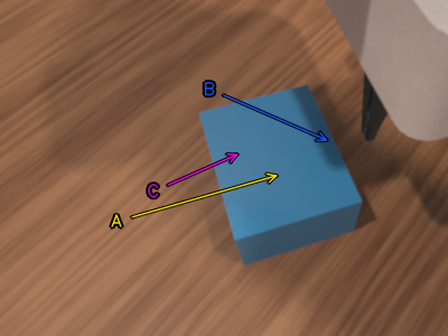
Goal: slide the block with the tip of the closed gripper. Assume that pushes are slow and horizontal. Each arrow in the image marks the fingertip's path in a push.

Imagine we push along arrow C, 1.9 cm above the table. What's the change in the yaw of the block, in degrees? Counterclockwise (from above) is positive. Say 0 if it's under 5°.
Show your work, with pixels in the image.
The push goes from [167, 185] to [236, 154].
In the image, it goes mostly right.
The center of mass is at [276, 172].
The push's line passes above the center of mass.
Pushing right, above the center of mass, turns it clockwise.
Answer: -10
